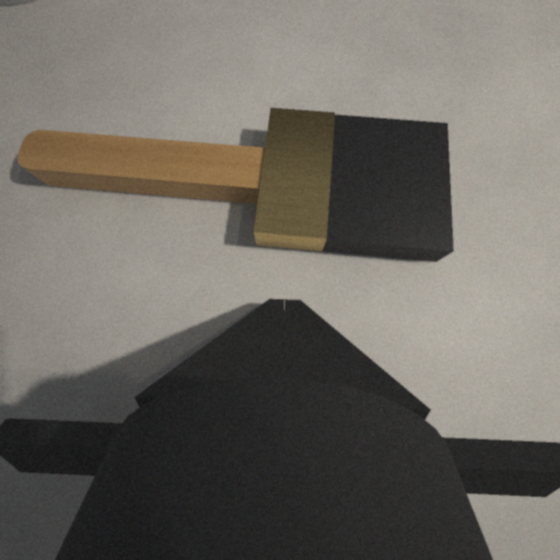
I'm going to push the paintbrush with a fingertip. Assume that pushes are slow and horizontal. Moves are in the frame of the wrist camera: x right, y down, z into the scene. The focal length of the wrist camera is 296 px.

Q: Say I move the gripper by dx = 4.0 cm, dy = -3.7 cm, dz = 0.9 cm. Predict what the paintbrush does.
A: It slides, and turns counterclockwise by about 15° (seen from above).

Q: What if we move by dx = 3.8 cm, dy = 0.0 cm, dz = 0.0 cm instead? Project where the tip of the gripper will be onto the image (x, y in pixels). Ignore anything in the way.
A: [389, 307]
